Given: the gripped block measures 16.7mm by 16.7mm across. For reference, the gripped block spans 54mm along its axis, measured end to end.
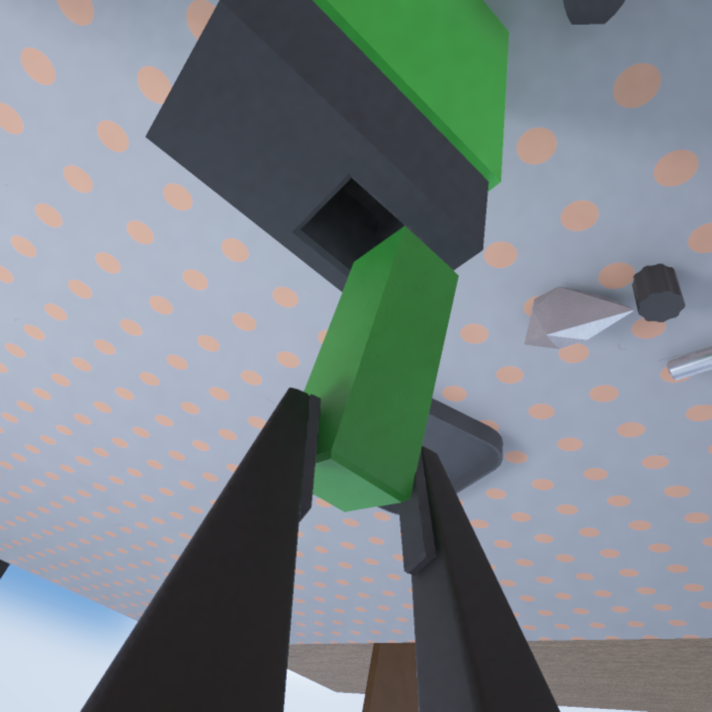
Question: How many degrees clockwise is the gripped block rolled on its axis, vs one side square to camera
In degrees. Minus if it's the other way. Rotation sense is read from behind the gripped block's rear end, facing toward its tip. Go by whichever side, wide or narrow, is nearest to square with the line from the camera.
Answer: 32

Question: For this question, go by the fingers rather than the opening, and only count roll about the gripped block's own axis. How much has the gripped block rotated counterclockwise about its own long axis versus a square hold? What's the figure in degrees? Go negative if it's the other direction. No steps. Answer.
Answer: -12

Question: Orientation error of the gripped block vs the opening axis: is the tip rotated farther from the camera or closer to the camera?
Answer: Closer

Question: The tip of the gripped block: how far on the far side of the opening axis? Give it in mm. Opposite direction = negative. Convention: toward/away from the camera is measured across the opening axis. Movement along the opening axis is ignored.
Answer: -2.8

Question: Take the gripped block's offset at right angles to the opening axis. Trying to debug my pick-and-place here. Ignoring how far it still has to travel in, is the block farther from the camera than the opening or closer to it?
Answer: Closer

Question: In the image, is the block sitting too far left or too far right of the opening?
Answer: Right

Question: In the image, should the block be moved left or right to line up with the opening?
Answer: Left

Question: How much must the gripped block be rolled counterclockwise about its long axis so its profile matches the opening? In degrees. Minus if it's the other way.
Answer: 1

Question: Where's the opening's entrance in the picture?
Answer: (355, 235)

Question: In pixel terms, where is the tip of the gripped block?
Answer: (406, 266)

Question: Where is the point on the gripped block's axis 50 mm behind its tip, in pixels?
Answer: (344, 467)

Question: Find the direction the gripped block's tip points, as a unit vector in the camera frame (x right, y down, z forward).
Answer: [0.26, -0.78, 0.57]

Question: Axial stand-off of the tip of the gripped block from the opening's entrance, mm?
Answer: 9.1 mm

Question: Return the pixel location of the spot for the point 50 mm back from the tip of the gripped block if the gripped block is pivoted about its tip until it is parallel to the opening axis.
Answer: (361, 456)

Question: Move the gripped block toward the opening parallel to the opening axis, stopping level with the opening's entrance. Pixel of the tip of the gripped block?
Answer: (411, 242)
